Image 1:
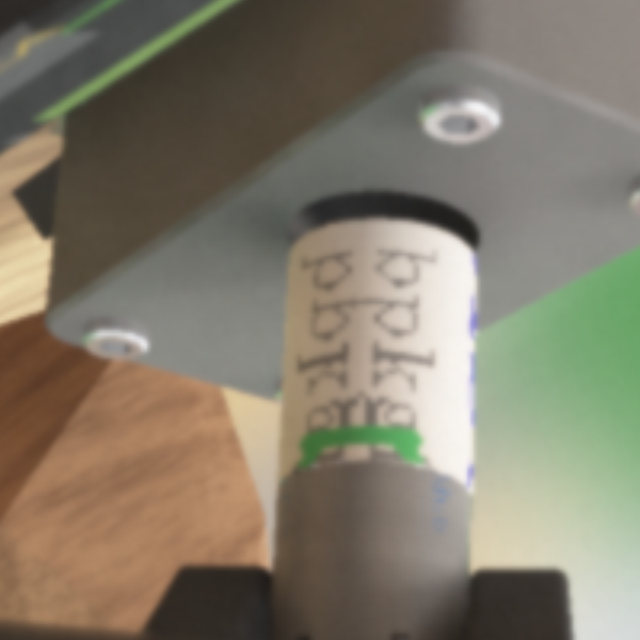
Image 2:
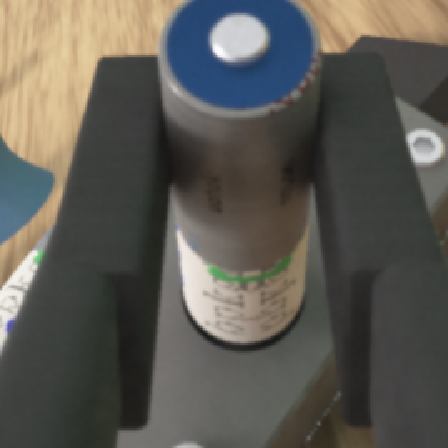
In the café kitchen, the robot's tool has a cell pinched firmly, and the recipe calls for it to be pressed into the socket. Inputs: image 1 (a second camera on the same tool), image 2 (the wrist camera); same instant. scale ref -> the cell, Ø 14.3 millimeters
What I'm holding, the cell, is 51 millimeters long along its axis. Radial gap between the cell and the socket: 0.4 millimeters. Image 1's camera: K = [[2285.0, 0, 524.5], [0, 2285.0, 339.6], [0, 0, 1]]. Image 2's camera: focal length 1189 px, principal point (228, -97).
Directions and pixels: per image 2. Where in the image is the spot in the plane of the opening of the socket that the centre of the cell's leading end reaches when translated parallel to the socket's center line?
(243, 290)
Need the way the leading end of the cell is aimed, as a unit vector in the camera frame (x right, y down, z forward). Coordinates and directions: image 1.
[0.01, -0.91, 0.41]
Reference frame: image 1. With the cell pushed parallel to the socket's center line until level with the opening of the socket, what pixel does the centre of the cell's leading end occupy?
(383, 235)
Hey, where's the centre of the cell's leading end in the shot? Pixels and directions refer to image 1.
(382, 257)
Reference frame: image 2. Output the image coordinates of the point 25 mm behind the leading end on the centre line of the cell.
(241, 182)
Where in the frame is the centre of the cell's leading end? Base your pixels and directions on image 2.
(243, 284)
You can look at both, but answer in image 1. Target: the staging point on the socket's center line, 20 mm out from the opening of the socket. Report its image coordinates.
(374, 478)
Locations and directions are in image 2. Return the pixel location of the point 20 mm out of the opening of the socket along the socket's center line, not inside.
(242, 212)
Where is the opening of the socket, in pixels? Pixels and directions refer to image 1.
(383, 236)
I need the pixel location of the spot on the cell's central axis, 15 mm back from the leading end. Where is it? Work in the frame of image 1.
(376, 439)
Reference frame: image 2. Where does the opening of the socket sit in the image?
(243, 289)
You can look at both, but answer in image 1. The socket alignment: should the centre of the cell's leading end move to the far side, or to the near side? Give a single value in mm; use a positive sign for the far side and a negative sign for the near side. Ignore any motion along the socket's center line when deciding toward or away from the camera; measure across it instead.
0
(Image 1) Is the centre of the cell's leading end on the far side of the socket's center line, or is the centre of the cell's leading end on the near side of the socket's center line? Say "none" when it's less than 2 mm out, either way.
none
